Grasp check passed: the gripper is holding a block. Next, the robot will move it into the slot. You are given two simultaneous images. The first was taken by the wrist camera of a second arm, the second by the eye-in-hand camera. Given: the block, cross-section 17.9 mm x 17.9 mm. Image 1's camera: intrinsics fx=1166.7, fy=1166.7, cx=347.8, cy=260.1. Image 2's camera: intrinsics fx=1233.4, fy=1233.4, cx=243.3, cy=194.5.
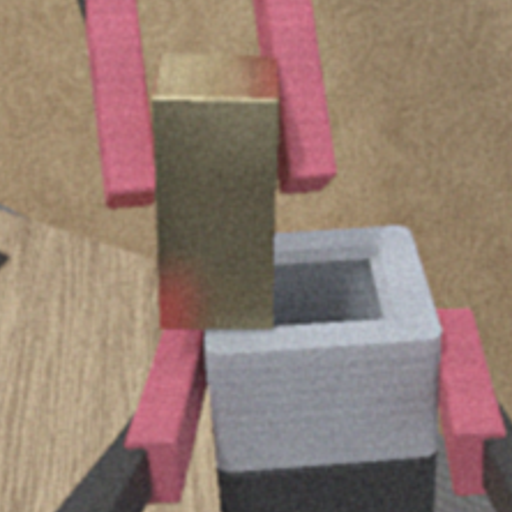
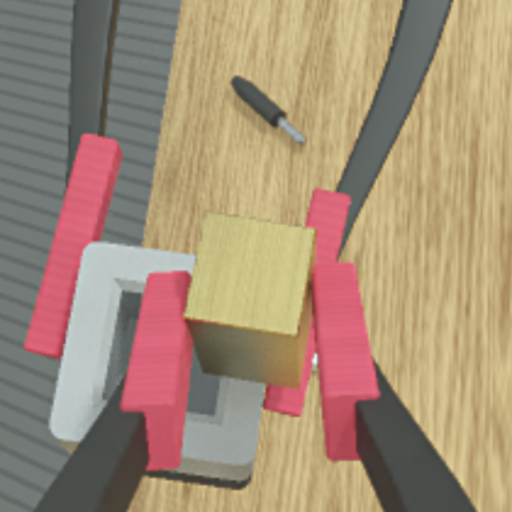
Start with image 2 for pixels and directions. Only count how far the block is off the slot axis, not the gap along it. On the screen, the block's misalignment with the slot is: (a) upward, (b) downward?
(a) upward
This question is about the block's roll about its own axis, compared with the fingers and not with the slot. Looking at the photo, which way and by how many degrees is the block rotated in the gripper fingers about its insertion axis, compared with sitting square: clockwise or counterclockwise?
clockwise, 13°
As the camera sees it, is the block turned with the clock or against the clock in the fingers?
with
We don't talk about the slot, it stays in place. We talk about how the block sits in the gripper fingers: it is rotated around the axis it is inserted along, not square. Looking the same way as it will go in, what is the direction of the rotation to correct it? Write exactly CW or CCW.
CCW
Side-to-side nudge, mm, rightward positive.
-17.2 mm
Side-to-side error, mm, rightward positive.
17.2 mm
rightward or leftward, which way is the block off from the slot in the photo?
rightward
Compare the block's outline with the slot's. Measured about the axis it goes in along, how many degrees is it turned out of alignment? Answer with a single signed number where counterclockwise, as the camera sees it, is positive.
-2 degrees
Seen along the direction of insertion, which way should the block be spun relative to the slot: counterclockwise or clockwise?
It should be spun counterclockwise.
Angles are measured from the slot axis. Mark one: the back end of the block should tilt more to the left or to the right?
right
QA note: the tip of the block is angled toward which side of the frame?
Right
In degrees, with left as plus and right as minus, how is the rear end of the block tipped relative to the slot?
+4°
